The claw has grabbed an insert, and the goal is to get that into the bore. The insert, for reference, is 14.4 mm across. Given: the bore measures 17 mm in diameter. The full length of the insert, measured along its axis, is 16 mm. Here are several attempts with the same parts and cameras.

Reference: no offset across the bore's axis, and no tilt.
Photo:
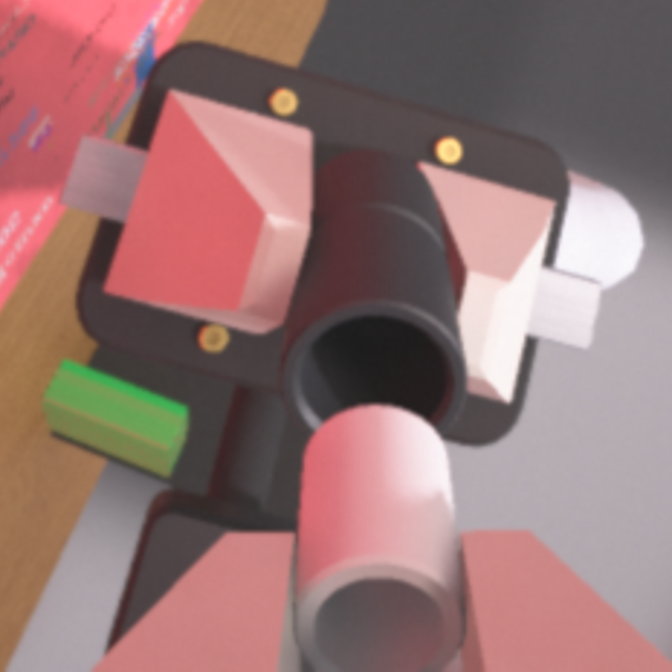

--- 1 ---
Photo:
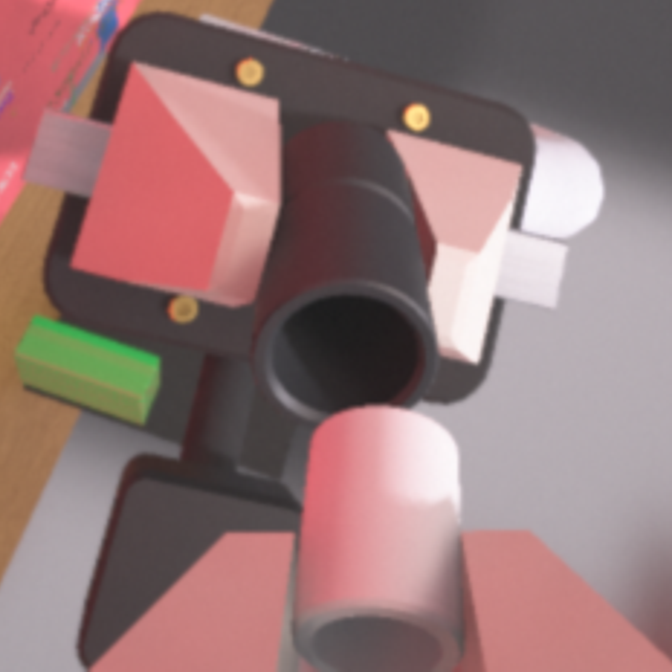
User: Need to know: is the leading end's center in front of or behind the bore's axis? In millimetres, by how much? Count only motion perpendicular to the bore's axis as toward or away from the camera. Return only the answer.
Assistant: In front, 0.5 mm
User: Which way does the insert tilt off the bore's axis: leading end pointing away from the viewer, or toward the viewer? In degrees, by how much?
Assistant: Toward, 11°
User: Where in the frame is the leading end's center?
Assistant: (383, 452)
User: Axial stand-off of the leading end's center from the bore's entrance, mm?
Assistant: 13.1 mm

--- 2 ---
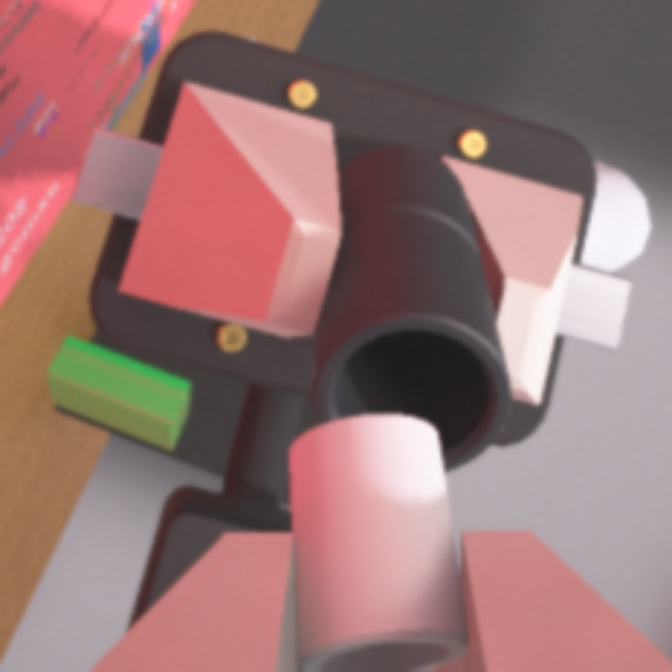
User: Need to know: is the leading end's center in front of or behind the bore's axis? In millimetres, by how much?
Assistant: In front, 2.9 mm
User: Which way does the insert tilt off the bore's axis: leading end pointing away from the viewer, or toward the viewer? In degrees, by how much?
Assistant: Toward, 25°
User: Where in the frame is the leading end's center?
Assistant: (363, 447)
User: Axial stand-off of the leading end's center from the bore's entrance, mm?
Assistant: 8.8 mm

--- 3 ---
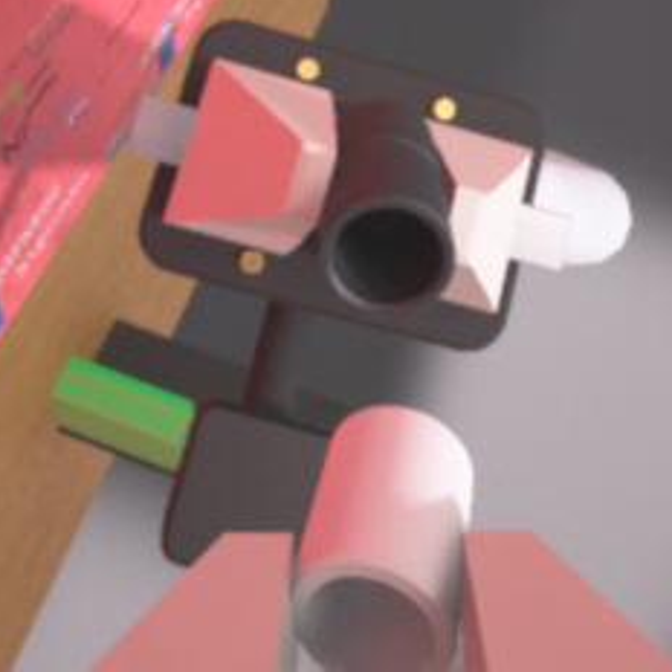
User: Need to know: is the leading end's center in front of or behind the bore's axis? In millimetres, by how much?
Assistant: In front, 5.7 mm
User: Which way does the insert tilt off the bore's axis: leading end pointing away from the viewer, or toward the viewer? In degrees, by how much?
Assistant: 0°
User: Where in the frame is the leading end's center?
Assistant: (399, 466)
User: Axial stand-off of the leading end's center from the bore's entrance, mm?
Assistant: 44.8 mm

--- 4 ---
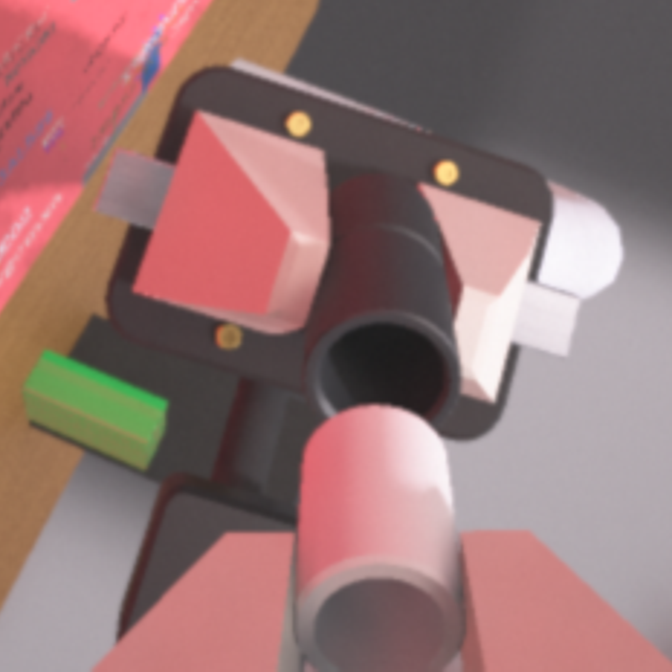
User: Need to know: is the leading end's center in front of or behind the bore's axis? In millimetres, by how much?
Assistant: In front, 11.8 mm
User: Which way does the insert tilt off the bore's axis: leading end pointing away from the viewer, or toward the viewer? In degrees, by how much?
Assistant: 0°
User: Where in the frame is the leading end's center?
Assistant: (374, 466)
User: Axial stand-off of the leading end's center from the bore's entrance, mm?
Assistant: 25.8 mm

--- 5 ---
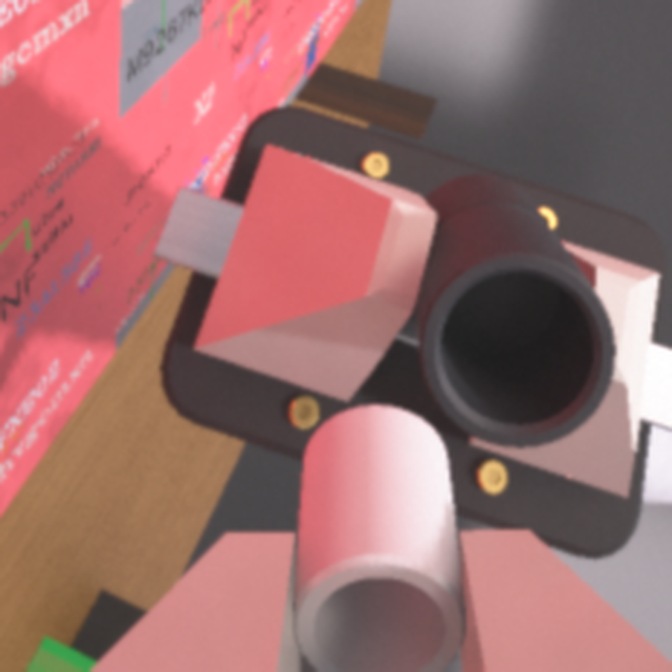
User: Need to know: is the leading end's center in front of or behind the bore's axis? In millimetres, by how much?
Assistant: Behind, 5.6 mm
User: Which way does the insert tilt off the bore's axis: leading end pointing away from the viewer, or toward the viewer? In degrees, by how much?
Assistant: Toward, 15°
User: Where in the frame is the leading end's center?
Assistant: (375, 466)
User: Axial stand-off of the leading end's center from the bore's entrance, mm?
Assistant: 8.5 mm

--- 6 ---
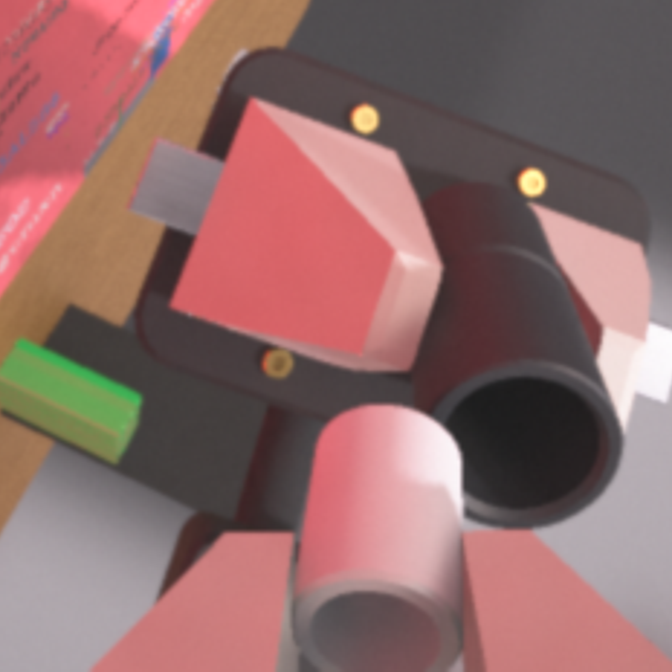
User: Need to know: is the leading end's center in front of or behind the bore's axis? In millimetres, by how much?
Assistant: In front, 4.3 mm
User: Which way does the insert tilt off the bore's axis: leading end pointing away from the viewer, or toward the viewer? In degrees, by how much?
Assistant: Toward, 5°
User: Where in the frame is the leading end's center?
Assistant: (387, 460)
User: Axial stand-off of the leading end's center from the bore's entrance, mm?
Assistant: 3.8 mm

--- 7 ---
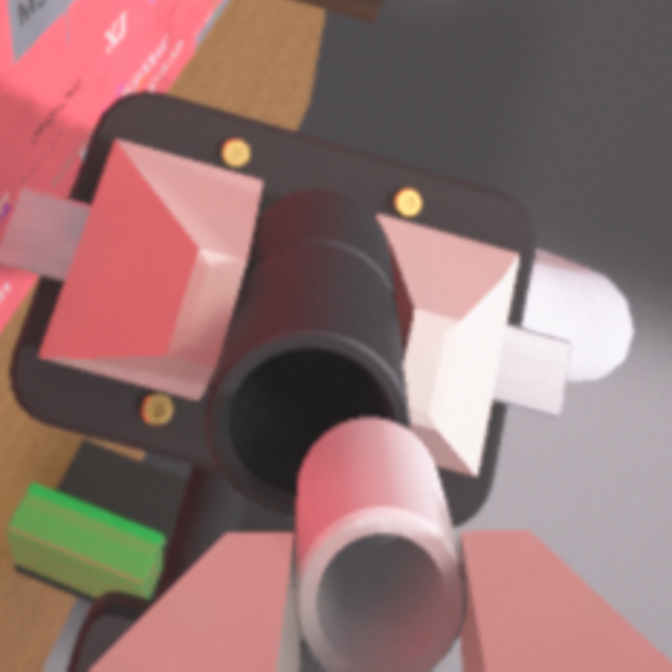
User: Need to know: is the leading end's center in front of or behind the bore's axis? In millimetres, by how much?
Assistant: Behind, 4.7 mm
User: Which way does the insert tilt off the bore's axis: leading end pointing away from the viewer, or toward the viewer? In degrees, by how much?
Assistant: Away, 12°
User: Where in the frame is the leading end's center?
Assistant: (368, 491)
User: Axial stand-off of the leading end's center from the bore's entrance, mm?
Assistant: 3.2 mm
